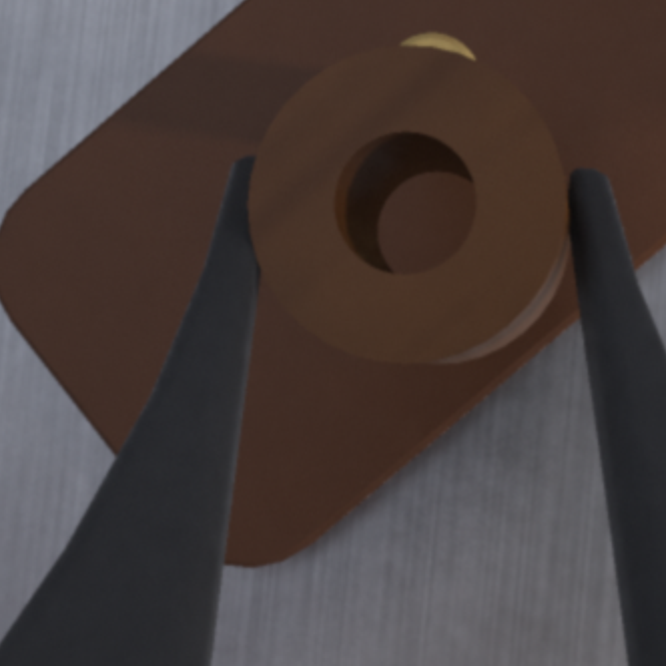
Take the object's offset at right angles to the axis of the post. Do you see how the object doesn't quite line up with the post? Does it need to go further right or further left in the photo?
It needs to go further left.
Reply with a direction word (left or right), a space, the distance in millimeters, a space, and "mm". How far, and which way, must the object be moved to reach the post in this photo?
left 1 mm
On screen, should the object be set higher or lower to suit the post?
higher
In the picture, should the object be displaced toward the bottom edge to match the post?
No
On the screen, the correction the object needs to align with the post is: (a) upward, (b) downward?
(a) upward
